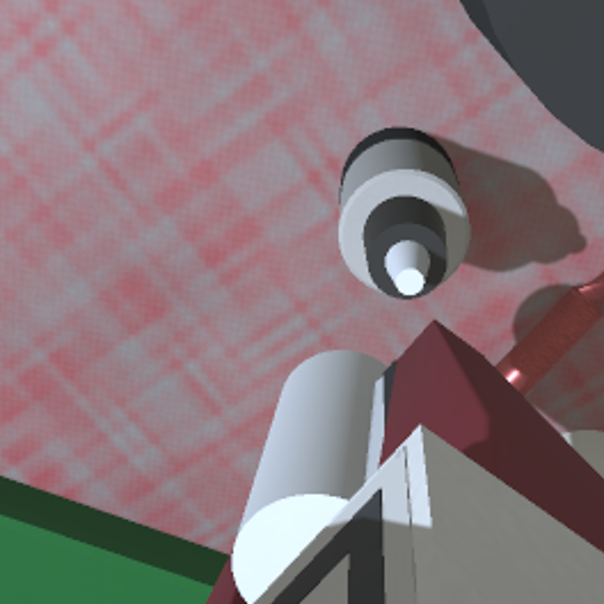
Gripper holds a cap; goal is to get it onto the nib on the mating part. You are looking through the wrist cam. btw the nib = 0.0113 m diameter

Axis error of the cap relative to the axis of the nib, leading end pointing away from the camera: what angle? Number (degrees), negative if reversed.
2
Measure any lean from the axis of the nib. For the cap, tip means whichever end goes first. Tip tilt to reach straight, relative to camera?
2° toward the camera.
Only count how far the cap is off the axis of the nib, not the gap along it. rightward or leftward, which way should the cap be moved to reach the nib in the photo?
rightward
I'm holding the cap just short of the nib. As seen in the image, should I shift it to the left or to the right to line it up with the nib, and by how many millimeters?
To the right, 8.3 mm
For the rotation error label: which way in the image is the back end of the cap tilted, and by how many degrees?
Left, 3°
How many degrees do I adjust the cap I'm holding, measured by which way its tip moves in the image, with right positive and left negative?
-3°
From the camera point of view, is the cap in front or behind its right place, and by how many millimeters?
Behind, 12.0 mm
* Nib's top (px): [409, 281]
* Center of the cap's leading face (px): [344, 408]
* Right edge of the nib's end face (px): [423, 281]
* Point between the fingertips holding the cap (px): [355, 447]
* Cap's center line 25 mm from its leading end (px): [324, 524]
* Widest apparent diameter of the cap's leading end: 128 px
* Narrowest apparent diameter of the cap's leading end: 114 px
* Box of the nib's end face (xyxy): [395, 268, 423, 295]
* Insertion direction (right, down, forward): [0.01, -0.45, 0.89]
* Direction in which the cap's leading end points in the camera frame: [0.07, -0.41, 0.91]
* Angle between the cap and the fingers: 4°
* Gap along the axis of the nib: 9.4 mm
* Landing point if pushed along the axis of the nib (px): [345, 373]
